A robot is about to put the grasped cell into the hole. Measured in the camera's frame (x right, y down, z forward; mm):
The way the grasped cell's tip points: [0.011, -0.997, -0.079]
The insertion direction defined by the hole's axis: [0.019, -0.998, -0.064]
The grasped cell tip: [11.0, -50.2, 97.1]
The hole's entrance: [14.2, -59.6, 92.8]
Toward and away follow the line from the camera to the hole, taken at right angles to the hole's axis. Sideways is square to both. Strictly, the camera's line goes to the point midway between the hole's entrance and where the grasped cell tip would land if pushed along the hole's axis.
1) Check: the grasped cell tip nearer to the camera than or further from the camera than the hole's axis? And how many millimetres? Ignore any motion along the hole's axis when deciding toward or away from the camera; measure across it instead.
3 mm further
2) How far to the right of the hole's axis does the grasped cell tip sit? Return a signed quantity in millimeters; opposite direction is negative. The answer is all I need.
-3
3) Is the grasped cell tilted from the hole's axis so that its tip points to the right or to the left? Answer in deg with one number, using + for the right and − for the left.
0
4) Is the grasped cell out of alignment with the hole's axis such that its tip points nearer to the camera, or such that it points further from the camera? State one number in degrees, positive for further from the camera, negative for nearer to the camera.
-1
